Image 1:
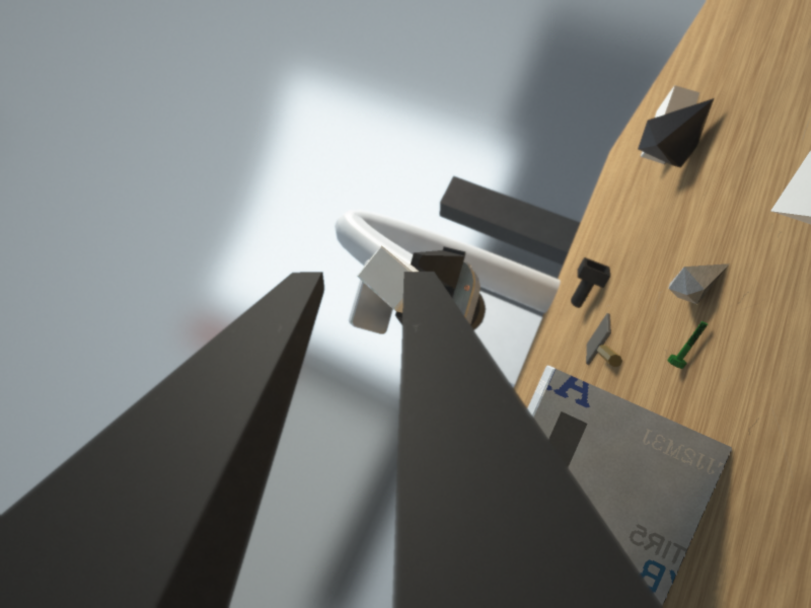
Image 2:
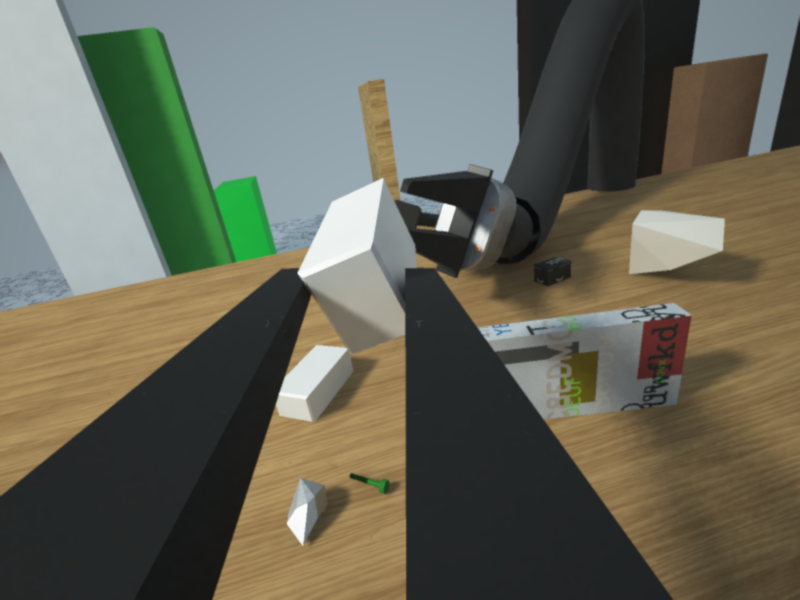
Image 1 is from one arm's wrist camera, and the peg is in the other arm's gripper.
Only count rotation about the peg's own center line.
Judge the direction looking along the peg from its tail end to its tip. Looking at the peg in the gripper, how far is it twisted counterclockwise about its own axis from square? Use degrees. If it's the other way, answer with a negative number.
24

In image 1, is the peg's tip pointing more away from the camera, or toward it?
Toward

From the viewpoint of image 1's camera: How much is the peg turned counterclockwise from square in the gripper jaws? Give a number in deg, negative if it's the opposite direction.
-24
